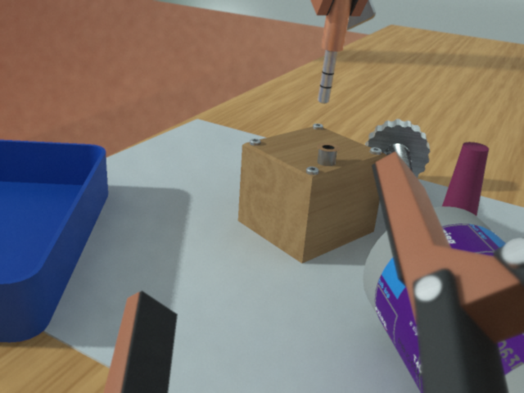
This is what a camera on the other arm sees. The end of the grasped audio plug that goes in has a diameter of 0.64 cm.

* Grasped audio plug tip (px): (323, 102)
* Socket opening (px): (328, 147)
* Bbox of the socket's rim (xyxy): [322, 144, 334, 149]
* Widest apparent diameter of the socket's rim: 13 px
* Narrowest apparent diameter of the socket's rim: 5 px
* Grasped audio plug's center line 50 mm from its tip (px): (338, 8)
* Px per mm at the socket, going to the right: 1.8
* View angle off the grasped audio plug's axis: 68.3°
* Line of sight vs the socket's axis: 68.8°
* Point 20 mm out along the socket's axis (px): (332, 113)
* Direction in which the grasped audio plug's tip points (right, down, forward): [-0.10, 0.84, 0.53]
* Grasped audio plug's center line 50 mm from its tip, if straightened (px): (334, 6)
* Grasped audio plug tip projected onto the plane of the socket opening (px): (317, 145)

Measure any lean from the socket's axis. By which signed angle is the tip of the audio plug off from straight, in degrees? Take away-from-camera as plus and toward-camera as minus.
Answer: +4.9°

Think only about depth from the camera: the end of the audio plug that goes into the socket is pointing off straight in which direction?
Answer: Away from the camera

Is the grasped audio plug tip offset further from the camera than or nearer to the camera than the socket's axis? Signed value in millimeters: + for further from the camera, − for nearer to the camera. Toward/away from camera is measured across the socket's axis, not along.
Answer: 0.8

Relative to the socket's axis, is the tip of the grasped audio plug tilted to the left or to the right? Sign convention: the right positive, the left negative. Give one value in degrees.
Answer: -2.4
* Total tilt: 5.4°
